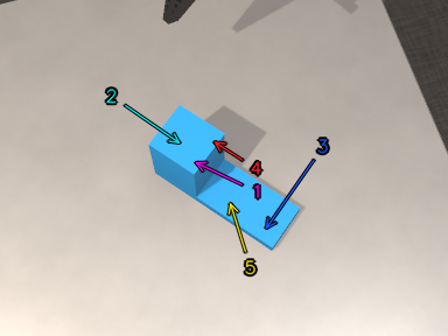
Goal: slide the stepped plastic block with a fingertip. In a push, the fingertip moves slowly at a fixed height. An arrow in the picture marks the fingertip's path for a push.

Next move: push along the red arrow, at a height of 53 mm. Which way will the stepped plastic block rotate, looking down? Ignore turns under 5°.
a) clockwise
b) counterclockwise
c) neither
b
